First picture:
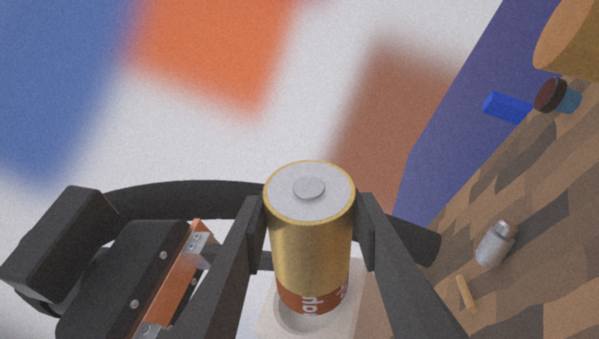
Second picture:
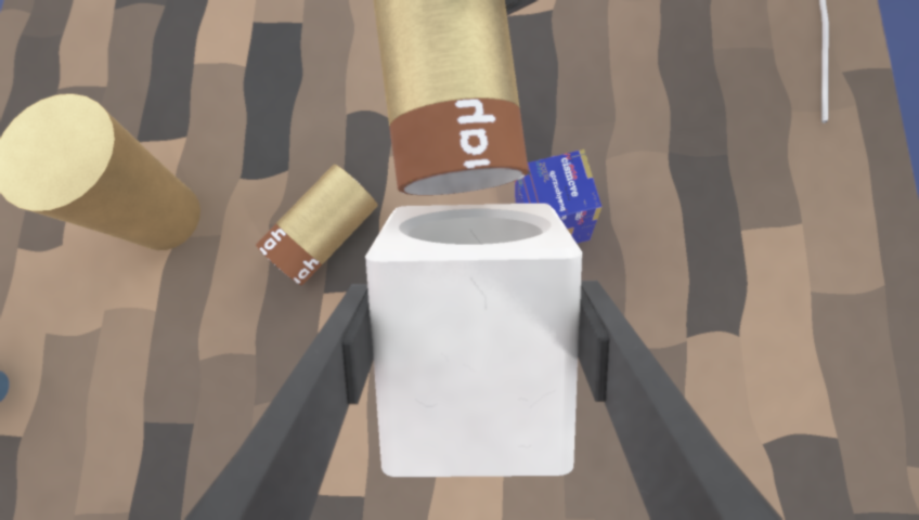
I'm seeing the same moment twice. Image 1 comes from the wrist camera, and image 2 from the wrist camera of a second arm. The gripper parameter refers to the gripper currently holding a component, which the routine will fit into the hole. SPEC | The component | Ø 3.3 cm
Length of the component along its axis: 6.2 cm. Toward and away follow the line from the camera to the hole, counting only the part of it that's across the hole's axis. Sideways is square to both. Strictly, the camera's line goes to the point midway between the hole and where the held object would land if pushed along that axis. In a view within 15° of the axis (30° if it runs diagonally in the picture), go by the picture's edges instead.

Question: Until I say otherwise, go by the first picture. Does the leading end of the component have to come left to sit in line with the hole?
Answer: Yes

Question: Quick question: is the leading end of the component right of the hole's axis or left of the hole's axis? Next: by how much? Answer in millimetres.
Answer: Right, 5.4 mm

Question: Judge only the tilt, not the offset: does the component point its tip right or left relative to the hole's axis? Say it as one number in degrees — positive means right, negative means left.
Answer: -17.4

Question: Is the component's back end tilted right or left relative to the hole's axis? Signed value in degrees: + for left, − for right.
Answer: -17.4
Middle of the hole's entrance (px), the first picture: (308, 296)
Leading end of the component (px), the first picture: (312, 282)
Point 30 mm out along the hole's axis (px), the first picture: (282, 263)
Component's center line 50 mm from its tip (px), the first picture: (309, 209)
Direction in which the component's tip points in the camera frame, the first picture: [0.04, 0.74, 0.67]
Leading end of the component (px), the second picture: (463, 183)
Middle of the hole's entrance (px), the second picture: (474, 224)
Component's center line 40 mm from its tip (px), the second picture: (442, 28)
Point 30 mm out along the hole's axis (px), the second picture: (472, 98)
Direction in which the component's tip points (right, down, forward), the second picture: [0.13, 0.99, -0.04]
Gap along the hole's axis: 9.5 mm
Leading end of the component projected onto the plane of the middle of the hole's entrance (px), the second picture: (464, 219)
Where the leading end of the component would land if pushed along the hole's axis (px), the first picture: (319, 291)

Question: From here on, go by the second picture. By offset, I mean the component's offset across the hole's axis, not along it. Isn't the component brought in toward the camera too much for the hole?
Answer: No

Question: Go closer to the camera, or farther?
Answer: Closer.
